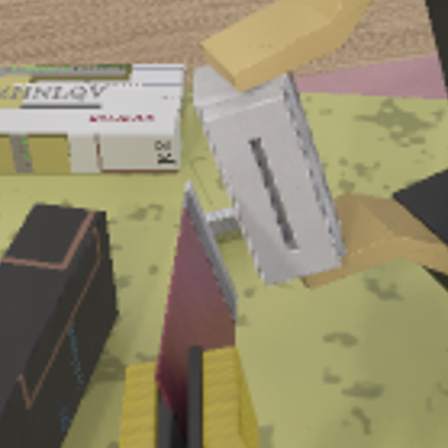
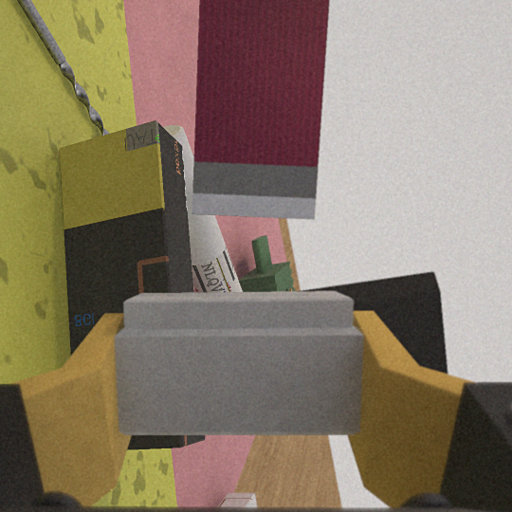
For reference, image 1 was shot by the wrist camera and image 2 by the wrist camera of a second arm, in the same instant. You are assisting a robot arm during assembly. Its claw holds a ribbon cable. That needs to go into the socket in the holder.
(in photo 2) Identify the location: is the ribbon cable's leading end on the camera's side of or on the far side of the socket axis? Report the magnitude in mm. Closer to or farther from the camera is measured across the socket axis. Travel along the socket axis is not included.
11.2 mm to the far side

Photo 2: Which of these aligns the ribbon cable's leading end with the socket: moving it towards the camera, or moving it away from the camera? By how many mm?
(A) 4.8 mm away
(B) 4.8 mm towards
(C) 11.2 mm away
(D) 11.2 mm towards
D

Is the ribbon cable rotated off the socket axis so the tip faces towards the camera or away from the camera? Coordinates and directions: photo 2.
Towards

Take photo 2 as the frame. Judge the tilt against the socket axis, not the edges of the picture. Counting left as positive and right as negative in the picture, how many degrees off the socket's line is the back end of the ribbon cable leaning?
-3°

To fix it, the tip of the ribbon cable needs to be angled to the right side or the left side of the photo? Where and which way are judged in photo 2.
It needs to be angled to the right side.

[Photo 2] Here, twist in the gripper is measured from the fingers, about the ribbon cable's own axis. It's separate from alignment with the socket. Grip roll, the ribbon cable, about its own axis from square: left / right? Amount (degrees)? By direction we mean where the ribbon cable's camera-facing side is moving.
7° right

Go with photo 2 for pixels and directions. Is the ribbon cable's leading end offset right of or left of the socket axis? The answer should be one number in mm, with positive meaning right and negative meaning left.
3.1

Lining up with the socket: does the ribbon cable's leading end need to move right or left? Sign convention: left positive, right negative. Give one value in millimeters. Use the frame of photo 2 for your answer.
3.1
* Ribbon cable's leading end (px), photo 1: (212, 239)
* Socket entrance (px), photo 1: (274, 197)
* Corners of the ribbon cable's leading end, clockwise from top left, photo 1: (186, 182), (191, 181), (237, 293), (233, 294)
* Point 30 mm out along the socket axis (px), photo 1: (283, 286)
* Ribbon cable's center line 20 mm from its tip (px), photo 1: (206, 300)
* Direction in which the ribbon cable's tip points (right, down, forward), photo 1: [0.07, -0.46, 0.89]
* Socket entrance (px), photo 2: (237, 295)
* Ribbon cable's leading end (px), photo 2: (253, 216)
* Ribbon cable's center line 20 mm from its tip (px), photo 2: (258, 111)
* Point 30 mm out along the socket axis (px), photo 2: (236, 122)
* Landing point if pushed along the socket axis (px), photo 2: (253, 290)
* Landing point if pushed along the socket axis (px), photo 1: (213, 199)
